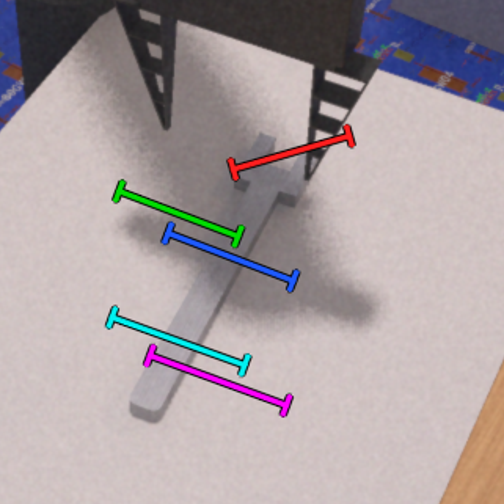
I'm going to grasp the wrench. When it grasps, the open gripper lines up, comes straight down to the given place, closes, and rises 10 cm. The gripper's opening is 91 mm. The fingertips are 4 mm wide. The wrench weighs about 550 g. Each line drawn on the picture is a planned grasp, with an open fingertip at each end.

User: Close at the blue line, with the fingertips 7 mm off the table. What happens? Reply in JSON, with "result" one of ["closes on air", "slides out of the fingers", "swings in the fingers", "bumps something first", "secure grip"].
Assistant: {"result": "secure grip"}
